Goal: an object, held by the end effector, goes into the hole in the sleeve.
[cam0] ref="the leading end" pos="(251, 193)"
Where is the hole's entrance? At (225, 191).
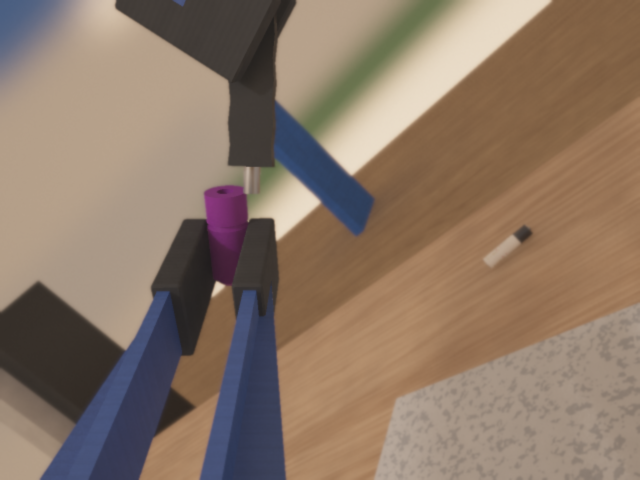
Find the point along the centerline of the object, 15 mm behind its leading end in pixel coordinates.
(252, 128)
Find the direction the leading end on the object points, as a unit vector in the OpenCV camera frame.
[-0.03, 0.99, 0.15]
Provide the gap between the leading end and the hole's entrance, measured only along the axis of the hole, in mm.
0.6
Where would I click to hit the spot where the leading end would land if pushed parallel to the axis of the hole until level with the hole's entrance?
(251, 195)
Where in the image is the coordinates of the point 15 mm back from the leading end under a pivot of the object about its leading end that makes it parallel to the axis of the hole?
(246, 129)
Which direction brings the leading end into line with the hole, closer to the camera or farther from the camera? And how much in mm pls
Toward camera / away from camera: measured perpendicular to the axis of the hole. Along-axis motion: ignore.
5.0 mm farther
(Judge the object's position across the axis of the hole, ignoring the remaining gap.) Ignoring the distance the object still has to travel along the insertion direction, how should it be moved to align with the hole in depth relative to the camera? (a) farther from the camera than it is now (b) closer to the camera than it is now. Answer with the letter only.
a
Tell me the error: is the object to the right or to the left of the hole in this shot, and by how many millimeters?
To the right, 6.2 millimeters
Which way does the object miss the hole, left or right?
right
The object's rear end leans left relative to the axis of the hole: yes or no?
No
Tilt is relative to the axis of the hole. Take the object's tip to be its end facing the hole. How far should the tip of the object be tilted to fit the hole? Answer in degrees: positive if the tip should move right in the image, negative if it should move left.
+5°
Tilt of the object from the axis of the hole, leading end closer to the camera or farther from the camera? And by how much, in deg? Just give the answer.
14° closer
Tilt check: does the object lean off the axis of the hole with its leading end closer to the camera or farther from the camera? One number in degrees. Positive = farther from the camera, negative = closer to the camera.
-14
